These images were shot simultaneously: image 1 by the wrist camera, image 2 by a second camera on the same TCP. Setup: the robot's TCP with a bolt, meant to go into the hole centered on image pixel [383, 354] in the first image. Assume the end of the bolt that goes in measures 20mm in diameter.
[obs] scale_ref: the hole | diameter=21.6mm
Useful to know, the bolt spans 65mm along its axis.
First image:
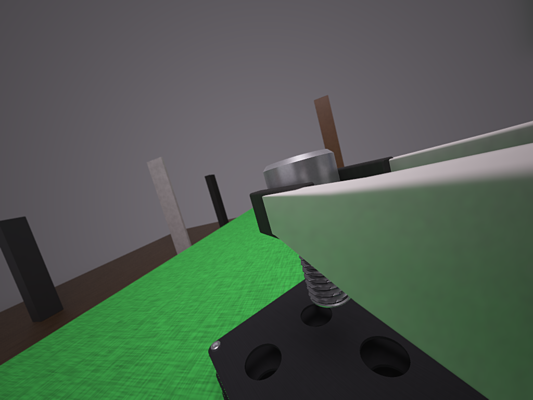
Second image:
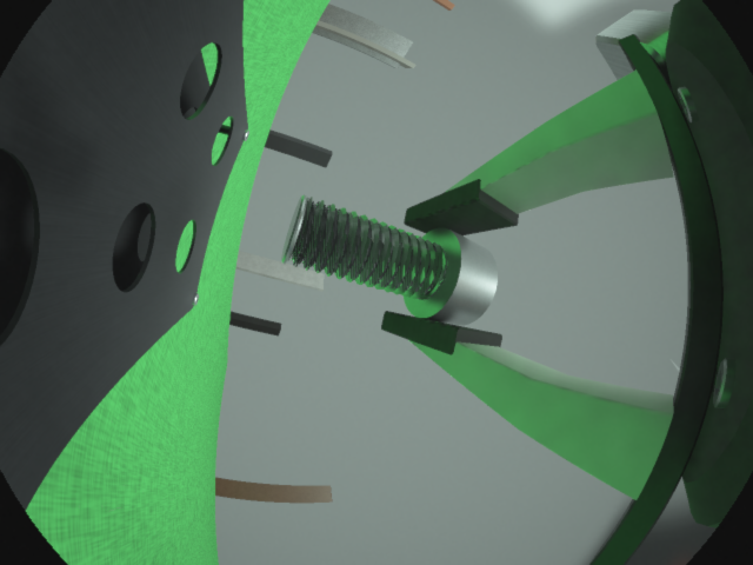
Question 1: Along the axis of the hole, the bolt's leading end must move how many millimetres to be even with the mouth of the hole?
37 mm
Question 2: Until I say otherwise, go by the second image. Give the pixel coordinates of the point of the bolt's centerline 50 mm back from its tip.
(438, 274)
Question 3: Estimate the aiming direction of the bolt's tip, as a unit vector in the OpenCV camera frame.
[-0.88, -0.25, -0.41]
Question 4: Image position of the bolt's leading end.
(290, 228)
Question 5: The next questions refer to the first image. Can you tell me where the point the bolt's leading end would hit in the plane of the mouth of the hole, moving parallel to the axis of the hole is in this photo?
(347, 363)
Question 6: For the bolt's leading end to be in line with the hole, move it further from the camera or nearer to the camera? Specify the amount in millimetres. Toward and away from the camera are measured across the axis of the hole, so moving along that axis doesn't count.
Further, 5 mm
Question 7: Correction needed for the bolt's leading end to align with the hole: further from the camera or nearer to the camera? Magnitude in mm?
Further, 5 mm
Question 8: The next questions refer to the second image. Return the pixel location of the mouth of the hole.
(135, 247)
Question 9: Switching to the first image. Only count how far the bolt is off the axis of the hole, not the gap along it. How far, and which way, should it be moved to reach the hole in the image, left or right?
17 mm right
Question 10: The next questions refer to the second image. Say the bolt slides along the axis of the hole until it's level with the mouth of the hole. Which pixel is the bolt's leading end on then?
(166, 192)
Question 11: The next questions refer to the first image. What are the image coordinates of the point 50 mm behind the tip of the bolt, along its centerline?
(304, 191)
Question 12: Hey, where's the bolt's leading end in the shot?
(330, 294)
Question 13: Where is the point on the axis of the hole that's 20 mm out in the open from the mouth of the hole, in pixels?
(375, 317)
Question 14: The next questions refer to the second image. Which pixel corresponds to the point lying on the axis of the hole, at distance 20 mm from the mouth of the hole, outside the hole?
(206, 269)
